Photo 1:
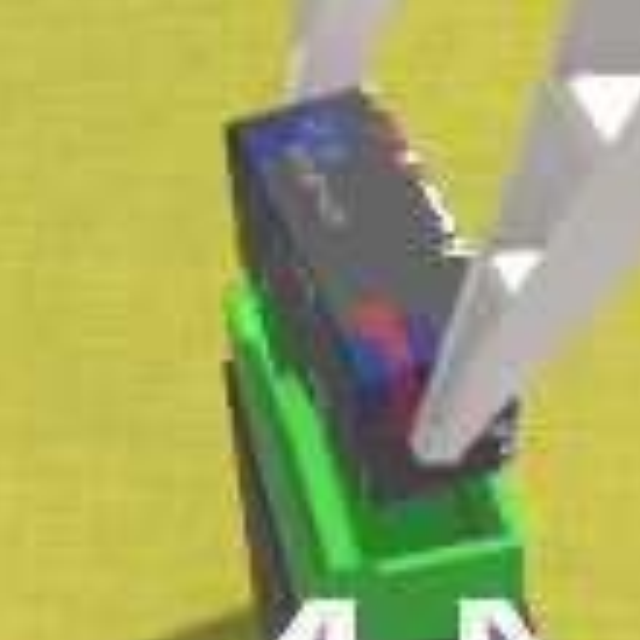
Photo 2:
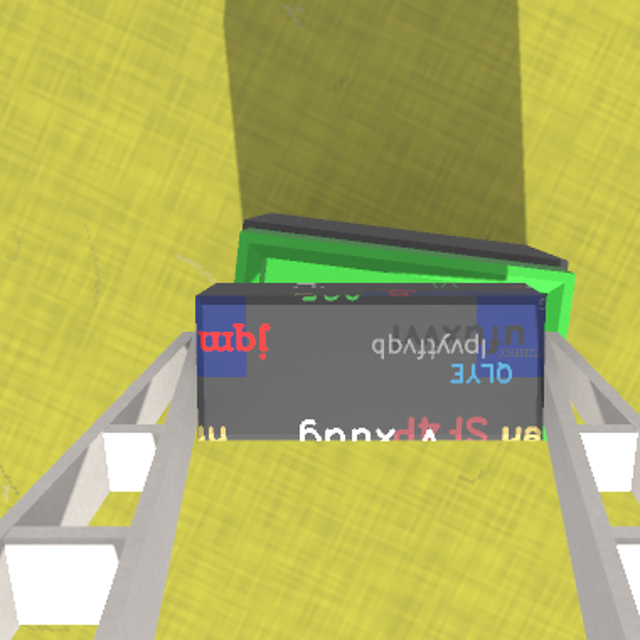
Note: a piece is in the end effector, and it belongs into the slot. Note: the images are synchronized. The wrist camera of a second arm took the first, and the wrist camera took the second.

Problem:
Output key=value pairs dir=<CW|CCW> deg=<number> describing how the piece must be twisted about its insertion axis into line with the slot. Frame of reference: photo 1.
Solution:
dir=CW deg=7
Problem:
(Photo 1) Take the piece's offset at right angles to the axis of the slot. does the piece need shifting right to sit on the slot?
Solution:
no
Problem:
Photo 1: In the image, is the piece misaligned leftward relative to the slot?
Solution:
No
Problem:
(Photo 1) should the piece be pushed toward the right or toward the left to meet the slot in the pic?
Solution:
toward the left
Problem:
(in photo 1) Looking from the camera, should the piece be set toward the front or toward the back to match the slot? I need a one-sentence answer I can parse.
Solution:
It should be set toward the back.
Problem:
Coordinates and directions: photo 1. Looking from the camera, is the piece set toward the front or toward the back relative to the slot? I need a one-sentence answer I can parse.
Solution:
It is set toward the front.
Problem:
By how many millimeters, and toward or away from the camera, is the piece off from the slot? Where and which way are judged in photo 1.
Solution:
3.8 mm toward the camera.
